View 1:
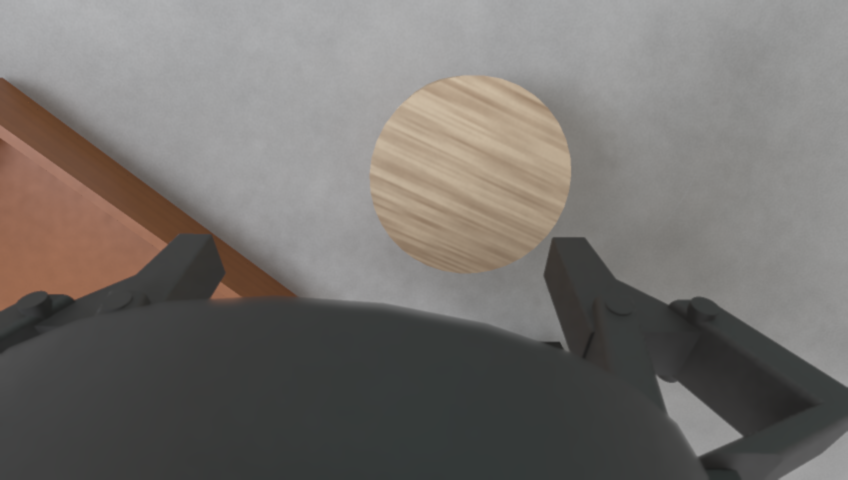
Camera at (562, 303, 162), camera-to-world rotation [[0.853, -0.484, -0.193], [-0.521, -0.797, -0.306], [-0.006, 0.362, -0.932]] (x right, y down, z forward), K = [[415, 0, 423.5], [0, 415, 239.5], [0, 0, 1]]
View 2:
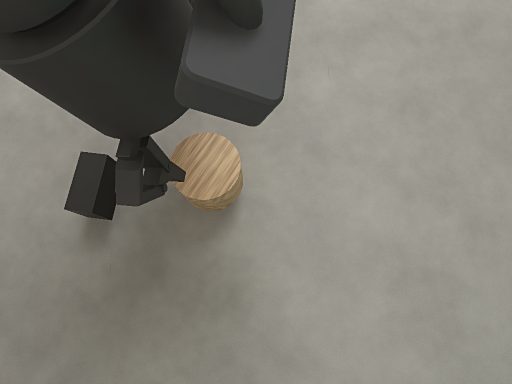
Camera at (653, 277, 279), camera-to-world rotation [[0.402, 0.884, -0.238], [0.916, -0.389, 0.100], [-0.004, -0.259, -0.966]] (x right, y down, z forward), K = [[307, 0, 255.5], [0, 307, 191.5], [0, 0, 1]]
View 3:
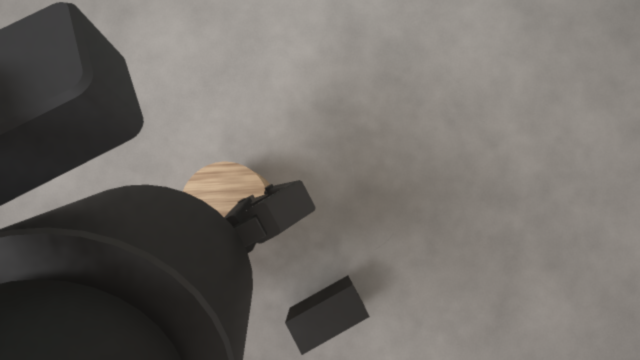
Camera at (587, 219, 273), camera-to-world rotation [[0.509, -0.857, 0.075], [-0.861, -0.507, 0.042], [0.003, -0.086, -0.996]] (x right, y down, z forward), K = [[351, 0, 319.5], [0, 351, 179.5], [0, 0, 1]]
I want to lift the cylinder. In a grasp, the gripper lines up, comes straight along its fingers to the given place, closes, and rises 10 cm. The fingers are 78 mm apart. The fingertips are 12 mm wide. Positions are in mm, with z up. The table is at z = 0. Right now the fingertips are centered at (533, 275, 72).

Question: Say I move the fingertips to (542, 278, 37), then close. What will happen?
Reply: A finger hits the cylinder on the way in.

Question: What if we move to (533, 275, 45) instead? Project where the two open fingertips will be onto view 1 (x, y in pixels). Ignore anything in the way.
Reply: (261, 219) and (522, 221)

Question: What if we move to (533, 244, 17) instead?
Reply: (339, 261) and (543, 263)
